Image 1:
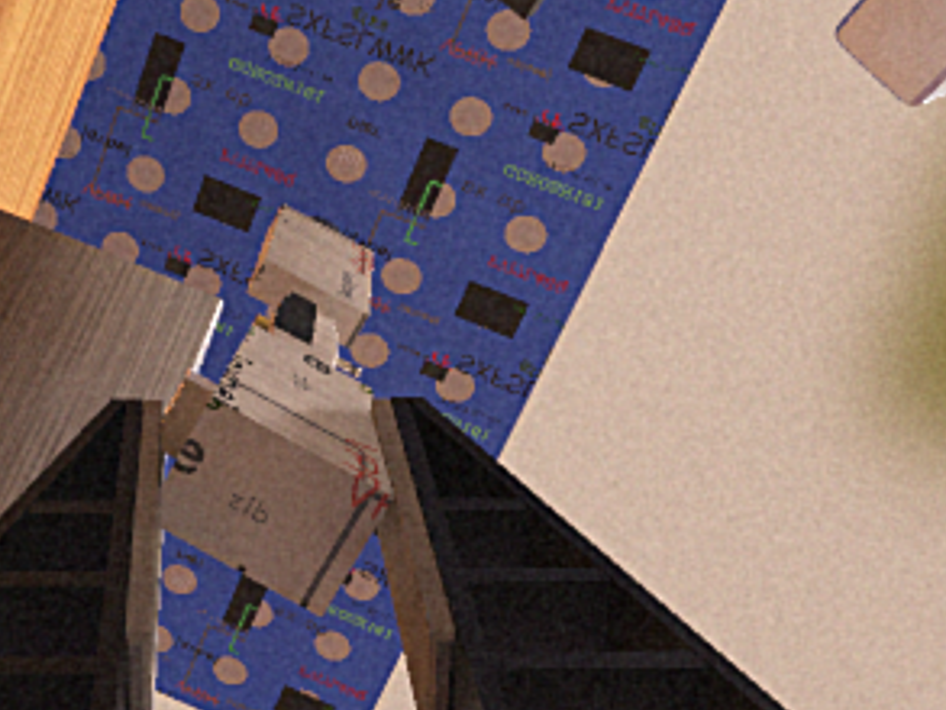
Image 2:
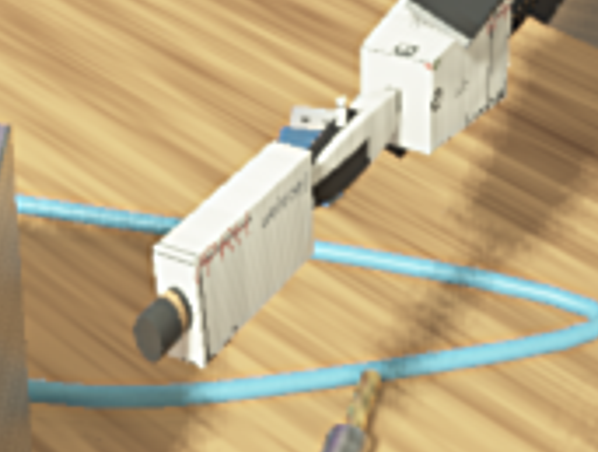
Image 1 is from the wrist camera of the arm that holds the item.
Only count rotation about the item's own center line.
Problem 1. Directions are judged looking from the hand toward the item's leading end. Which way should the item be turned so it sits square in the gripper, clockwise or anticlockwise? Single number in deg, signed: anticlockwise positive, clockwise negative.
27

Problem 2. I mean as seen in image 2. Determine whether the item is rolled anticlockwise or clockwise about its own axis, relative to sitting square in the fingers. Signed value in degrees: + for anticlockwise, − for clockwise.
27

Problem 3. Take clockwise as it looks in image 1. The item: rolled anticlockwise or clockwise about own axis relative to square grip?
clockwise

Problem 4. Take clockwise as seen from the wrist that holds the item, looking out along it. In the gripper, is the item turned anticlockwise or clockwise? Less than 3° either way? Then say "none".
clockwise
